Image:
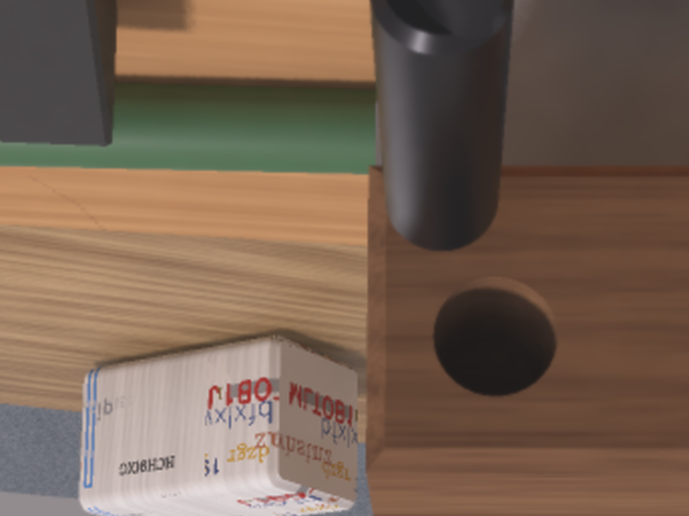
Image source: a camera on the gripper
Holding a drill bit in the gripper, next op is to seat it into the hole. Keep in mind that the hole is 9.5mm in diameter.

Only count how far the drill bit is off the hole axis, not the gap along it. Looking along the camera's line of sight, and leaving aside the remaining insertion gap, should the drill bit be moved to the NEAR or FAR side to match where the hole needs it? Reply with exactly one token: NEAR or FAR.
NEAR
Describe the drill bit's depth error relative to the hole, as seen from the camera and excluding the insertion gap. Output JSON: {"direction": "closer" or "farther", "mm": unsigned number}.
{"direction": "farther", "mm": 8.9}
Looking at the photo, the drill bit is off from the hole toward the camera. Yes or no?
No
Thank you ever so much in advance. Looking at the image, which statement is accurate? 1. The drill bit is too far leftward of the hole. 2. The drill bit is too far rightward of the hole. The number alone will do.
1
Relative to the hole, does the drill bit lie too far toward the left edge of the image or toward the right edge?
It lies too far toward the left edge.
